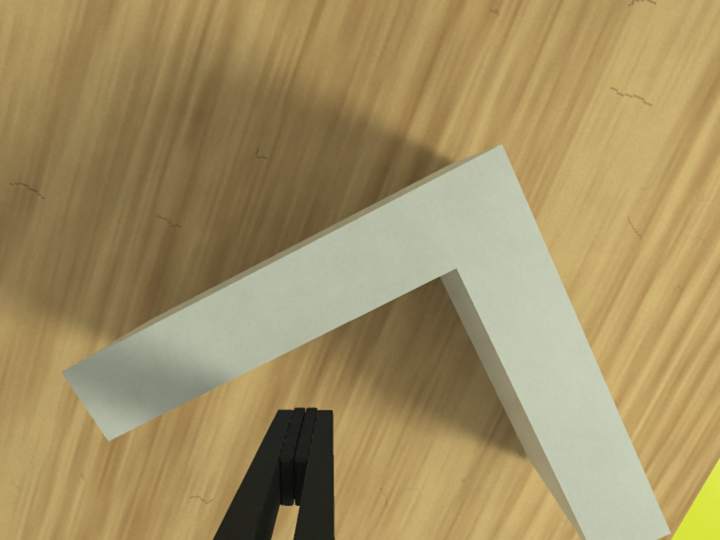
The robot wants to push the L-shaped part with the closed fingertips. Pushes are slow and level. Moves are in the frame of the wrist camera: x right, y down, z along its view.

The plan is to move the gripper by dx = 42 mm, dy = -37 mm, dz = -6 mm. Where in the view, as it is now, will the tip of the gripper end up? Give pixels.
(520, 246)

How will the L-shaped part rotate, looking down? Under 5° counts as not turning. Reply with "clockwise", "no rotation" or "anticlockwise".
no rotation

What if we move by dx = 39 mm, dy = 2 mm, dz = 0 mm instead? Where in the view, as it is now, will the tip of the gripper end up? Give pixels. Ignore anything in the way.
(494, 438)

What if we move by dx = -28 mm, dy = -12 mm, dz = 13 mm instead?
(198, 357)
